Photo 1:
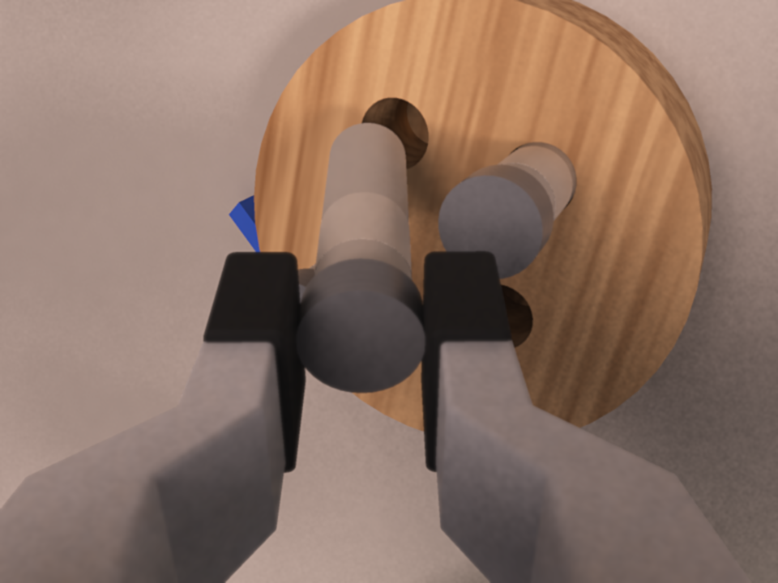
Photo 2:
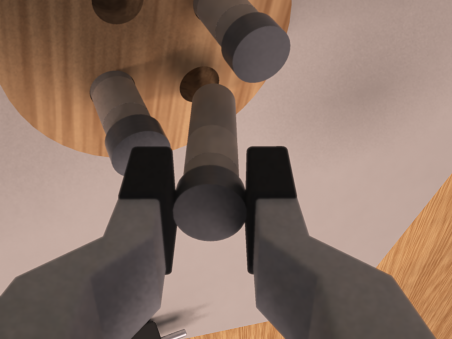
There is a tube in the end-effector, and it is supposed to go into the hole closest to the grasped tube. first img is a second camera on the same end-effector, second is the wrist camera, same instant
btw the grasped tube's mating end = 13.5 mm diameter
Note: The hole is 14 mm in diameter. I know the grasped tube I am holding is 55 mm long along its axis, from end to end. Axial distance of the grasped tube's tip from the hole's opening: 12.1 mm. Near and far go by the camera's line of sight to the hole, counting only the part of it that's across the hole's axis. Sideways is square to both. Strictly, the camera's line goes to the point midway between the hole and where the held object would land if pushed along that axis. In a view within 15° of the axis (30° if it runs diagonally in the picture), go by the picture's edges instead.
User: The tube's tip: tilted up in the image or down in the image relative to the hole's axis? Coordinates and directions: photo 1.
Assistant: up
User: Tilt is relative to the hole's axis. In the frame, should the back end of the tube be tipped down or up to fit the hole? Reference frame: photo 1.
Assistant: up
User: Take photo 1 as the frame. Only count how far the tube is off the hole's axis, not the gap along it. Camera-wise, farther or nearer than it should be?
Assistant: Farther
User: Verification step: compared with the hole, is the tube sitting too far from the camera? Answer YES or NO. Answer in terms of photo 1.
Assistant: YES
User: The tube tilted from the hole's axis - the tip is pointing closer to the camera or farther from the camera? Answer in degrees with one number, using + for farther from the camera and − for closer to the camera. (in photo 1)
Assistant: 14.6
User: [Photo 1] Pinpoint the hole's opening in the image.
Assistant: (394, 134)
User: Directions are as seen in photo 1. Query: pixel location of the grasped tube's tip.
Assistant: (367, 156)
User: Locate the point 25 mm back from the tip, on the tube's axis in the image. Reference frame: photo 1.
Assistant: (365, 225)
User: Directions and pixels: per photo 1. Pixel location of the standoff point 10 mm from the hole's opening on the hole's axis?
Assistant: (372, 145)
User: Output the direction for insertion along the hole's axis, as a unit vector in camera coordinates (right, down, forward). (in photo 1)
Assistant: [0.39, -0.35, 0.85]
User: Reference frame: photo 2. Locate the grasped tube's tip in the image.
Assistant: (213, 102)
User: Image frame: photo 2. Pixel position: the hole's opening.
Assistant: (199, 84)
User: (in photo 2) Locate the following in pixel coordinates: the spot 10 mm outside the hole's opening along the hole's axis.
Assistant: (211, 102)
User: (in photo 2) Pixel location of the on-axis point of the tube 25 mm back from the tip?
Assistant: (212, 143)
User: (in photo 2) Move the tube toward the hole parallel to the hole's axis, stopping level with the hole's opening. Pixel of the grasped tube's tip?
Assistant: (199, 80)
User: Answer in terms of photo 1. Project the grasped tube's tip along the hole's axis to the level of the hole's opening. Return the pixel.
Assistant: (393, 142)
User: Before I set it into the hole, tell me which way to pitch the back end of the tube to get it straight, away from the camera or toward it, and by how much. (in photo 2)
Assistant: Away from the camera by 21.2°
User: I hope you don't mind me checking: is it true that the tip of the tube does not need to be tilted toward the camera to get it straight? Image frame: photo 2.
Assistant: No
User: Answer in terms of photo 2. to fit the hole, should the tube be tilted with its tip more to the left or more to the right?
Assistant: left
